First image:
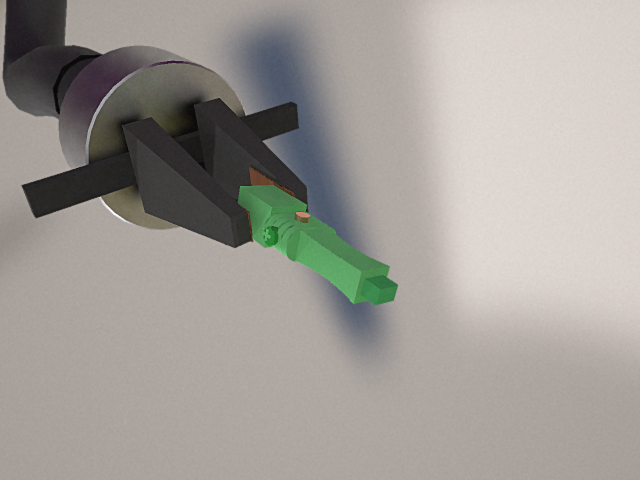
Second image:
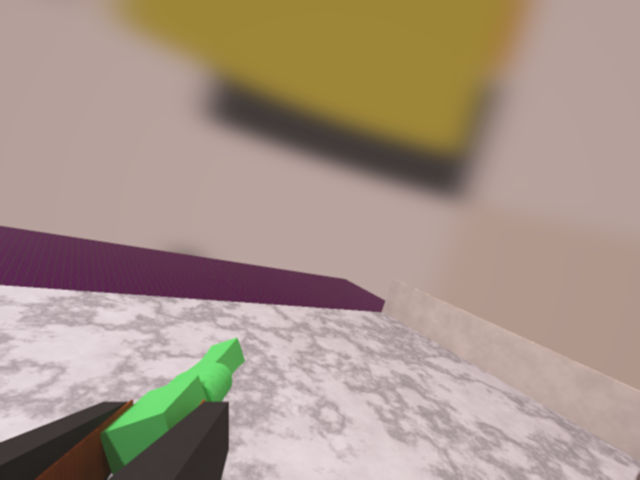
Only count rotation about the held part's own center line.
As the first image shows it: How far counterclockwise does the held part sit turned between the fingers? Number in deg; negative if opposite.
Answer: -18
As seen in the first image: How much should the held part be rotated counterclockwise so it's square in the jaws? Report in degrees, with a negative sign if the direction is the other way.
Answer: 18
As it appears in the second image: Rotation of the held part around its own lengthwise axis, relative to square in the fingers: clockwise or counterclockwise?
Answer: Counterclockwise
